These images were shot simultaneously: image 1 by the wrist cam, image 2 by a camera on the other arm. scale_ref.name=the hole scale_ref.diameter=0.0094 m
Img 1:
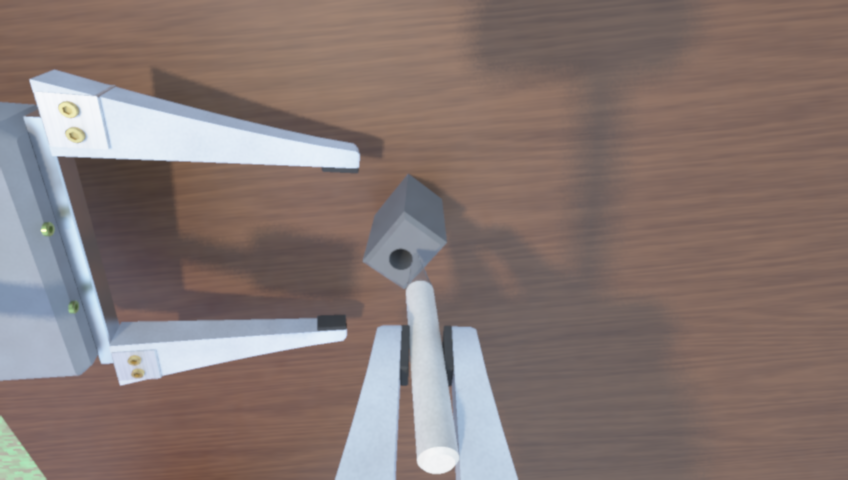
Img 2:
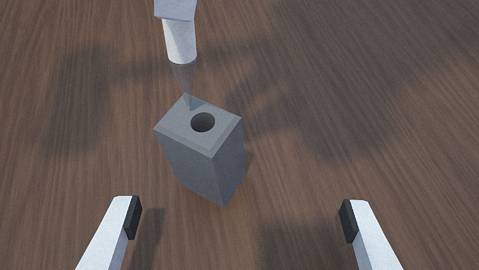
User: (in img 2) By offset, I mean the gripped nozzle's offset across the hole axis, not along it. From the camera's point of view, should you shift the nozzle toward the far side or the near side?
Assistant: The near side
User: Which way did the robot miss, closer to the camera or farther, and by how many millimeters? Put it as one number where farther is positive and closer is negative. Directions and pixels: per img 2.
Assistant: +6.3 mm
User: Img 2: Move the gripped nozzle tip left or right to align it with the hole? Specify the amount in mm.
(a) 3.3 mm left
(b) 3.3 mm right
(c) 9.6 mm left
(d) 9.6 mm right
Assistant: b
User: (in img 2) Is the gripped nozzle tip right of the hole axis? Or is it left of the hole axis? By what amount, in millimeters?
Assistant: 3.3 mm left
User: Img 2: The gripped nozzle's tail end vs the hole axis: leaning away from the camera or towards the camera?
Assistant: Away
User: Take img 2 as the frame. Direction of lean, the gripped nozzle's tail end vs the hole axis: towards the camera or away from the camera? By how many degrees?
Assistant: 3 degrees away
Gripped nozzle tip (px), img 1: [415, 254]
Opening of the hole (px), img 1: [400, 259]
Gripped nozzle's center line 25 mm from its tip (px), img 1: [420, 297]
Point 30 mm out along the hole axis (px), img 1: [396, 303]
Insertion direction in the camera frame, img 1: [0.00, -0.43, 0.90]
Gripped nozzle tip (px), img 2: [188, 104]
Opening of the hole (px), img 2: [202, 122]
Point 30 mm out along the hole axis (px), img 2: [187, 60]
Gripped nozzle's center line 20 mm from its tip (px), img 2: [183, 60]
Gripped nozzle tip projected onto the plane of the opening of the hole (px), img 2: [190, 111]
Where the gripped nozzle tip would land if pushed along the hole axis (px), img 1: [415, 249]
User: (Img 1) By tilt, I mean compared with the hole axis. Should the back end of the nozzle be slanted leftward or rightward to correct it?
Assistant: It should be slanted leftward.
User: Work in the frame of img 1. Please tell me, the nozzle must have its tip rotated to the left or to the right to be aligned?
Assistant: To the right.
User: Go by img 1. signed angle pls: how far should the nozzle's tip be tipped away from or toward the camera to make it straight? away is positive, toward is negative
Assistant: +5°
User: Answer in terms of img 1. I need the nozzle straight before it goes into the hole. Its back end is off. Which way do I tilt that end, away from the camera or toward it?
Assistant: Toward the camera.
